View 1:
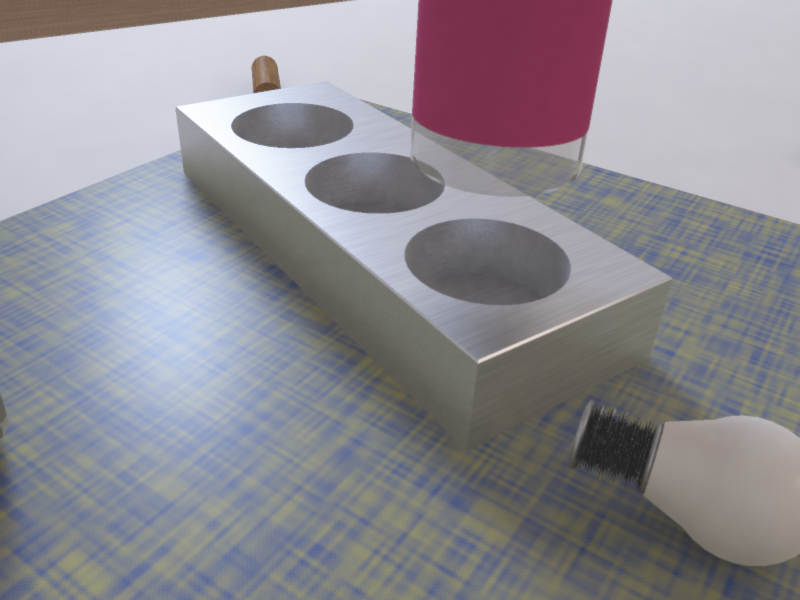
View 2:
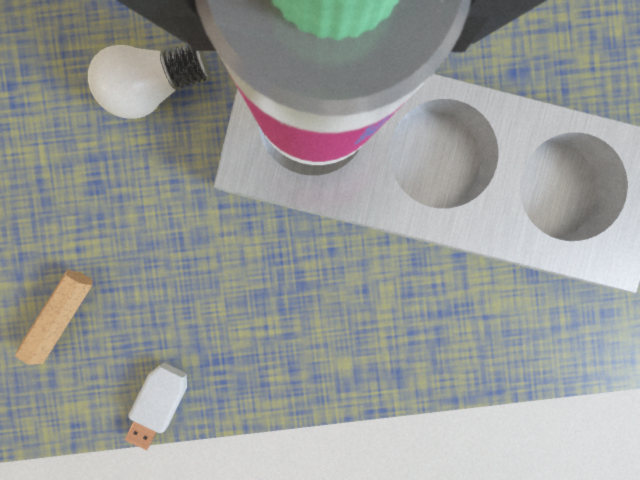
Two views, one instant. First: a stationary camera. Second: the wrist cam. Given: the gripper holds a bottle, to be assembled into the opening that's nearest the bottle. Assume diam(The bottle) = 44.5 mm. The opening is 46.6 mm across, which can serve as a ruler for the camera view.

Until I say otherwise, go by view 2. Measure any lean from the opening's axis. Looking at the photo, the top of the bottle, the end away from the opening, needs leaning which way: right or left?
left

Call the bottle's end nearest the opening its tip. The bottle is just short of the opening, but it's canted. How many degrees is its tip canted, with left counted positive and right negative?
+2°

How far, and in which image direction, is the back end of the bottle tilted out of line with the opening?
2° to the right

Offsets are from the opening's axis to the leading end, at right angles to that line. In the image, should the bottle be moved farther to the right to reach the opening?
No

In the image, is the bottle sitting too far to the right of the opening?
Yes

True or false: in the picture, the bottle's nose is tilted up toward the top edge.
True

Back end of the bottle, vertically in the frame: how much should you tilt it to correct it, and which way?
3°, up

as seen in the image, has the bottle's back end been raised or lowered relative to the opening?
it's been lowered.
